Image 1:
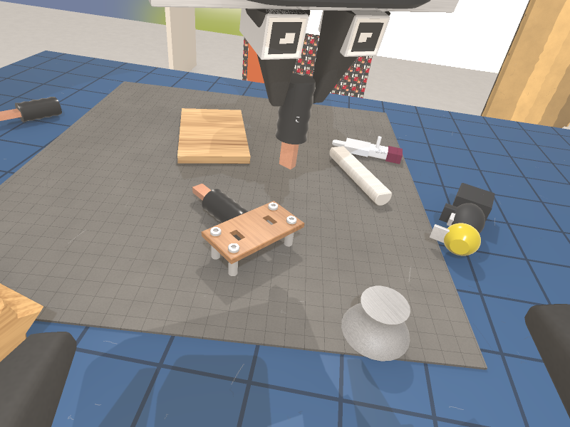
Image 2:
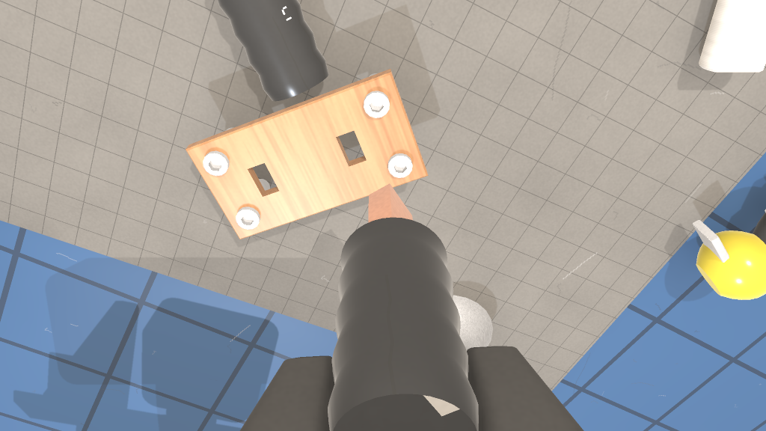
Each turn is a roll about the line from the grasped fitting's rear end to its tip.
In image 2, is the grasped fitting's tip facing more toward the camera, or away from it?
away
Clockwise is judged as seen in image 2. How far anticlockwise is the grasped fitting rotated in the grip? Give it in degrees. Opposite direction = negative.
+28
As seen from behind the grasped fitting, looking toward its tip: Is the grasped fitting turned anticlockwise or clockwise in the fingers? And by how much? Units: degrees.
anticlockwise, 28 deg
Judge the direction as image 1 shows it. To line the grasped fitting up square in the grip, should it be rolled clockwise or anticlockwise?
clockwise
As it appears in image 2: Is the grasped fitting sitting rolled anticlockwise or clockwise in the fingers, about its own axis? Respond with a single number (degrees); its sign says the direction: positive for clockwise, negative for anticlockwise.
-28
